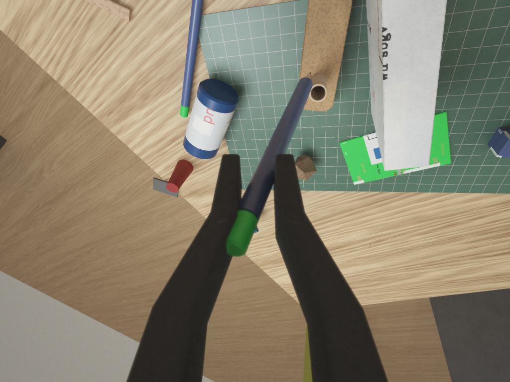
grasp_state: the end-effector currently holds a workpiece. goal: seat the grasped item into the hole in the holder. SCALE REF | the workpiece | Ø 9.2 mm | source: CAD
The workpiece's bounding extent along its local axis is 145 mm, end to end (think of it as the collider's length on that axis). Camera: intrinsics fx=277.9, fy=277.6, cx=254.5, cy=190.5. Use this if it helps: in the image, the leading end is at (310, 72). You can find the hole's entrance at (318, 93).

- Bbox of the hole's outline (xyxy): [310, 85, 325, 100]
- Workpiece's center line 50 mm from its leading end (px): (294, 108)
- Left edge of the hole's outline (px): (310, 92)
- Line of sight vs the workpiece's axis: 23°
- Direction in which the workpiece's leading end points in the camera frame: [0.31, -0.68, 0.66]
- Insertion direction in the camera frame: [0.19, -0.53, 0.83]
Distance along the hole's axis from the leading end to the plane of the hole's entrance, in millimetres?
Can't tell exactly from nearly end-on: roughly 0 to 5 mm. A side view would help.
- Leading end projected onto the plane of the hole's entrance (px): (310, 72)
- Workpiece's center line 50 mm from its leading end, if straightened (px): (308, 89)
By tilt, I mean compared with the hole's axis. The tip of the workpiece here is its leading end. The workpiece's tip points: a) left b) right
b
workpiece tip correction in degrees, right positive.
-7
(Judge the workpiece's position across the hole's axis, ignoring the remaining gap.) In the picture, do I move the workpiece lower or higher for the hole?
Move it lower in the picture.
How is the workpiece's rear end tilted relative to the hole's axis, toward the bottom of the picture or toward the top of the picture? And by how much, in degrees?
Down, 13°
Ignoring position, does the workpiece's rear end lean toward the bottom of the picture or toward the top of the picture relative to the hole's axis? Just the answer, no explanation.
Down
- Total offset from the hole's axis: 14.9 mm
